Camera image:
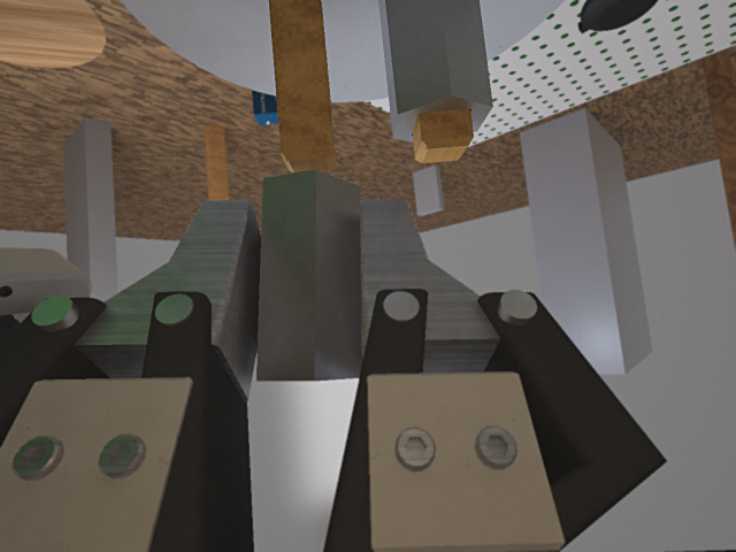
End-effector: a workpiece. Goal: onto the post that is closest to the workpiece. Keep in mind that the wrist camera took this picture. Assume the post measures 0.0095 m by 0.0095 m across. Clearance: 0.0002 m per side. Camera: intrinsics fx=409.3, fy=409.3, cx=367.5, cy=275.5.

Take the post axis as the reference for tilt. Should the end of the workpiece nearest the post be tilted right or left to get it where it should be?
left
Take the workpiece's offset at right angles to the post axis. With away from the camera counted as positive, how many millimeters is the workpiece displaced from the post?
1.3 mm
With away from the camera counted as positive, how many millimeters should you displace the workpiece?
-1.3 mm
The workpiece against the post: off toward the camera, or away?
away
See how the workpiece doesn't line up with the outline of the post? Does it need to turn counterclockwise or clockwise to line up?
counterclockwise
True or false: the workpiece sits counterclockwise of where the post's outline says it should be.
False.
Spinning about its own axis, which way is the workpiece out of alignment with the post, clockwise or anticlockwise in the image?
It's out clockwise.
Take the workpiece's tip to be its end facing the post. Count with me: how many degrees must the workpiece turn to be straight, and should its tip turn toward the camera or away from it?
5.2 degrees, toward the camera.
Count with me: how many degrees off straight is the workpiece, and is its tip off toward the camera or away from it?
5.2 degrees, away from the camera.
